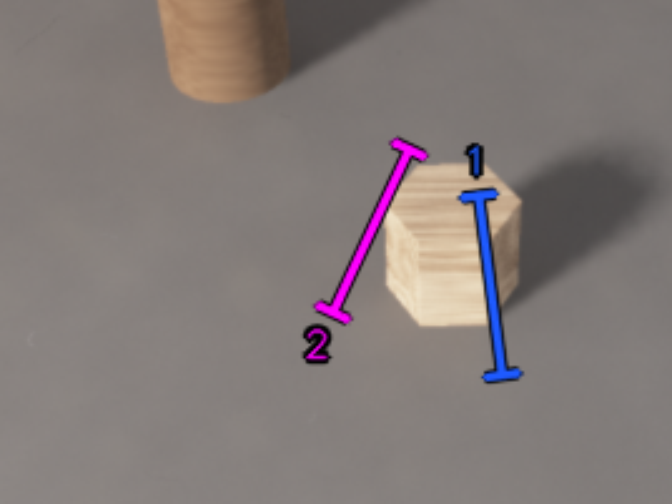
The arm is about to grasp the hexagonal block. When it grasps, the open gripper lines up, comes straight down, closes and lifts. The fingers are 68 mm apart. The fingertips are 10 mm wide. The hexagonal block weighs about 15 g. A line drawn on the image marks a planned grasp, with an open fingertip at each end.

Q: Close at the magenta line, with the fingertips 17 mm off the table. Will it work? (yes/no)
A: no
